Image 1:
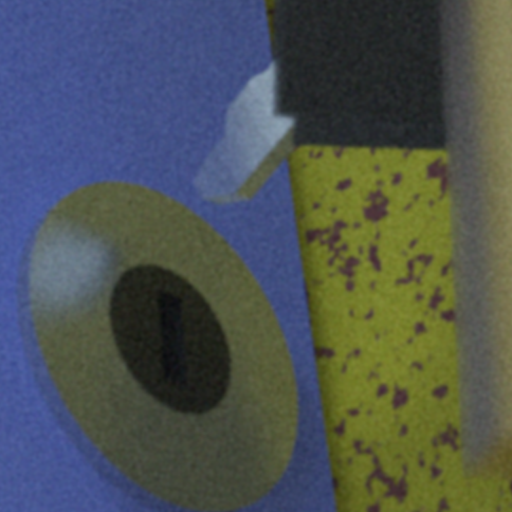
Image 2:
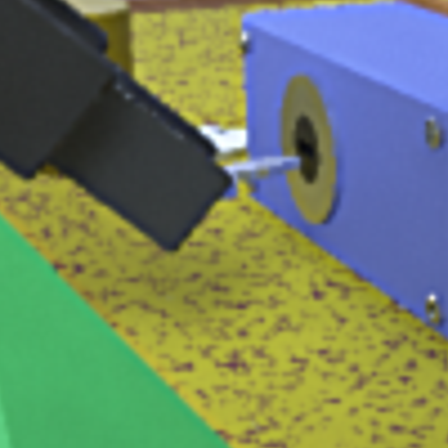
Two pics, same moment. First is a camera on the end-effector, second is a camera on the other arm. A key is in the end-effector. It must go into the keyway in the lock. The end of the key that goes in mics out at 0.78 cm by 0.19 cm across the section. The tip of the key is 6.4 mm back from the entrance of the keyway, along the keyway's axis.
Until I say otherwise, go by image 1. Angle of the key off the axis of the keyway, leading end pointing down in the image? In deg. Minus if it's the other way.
15
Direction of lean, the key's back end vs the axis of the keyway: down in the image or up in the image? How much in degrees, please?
Up, 15 degrees
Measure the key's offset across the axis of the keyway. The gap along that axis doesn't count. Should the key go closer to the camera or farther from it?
Closer
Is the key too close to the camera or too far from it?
Too far
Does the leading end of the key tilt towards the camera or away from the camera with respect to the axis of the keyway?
Towards
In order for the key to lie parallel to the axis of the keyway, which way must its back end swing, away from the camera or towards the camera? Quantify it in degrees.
Towards, 12 degrees
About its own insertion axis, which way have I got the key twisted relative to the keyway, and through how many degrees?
Counterclockwise, through 3 degrees.
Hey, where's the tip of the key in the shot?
[206, 192]
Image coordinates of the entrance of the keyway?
[171, 337]
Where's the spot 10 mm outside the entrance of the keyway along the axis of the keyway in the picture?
[253, 287]
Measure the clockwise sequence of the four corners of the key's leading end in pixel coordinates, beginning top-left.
[193, 181], [209, 187], [218, 204], [202, 198]
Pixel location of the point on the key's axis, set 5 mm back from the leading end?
[240, 150]
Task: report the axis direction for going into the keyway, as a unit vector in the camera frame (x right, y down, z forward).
[-0.64, 0.50, 0.58]
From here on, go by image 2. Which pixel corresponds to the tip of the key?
[296, 161]
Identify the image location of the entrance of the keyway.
[306, 149]
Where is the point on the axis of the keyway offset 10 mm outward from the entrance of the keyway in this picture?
[258, 154]
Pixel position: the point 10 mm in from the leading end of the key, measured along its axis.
[254, 170]
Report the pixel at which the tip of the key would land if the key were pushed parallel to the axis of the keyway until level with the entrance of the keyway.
[327, 157]
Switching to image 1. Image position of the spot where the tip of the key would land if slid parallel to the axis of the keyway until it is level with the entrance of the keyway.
[157, 226]
